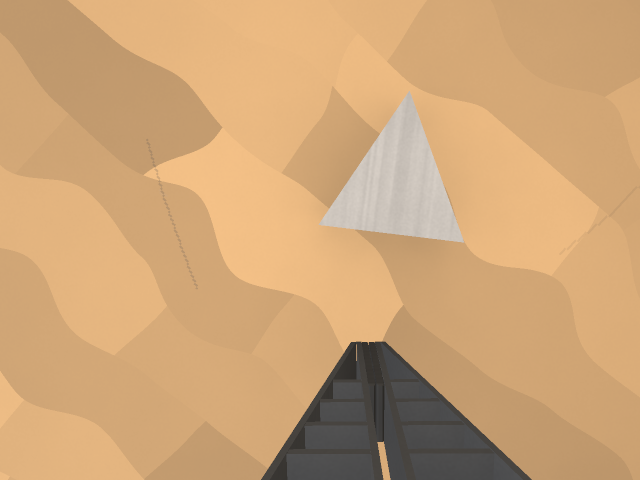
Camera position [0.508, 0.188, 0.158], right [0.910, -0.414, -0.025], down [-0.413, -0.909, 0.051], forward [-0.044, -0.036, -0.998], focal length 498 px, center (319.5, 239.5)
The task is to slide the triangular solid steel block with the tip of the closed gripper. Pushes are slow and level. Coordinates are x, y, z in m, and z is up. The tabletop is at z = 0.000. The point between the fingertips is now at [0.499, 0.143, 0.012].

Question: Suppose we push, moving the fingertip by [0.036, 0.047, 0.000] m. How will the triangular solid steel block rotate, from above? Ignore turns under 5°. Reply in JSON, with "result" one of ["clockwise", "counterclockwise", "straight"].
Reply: {"result": "counterclockwise"}
